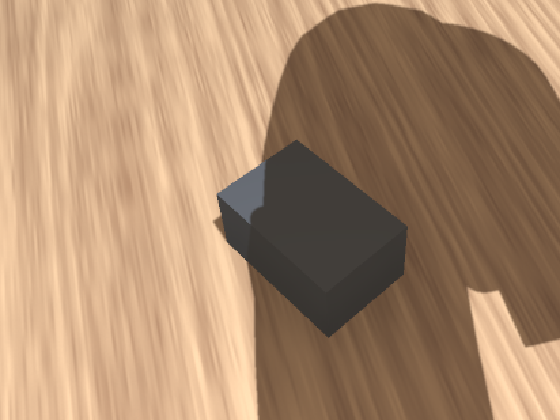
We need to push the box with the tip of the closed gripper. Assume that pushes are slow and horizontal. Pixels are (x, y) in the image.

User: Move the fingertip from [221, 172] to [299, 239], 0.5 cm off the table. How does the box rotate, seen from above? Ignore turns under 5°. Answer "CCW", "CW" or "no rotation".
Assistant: no rotation
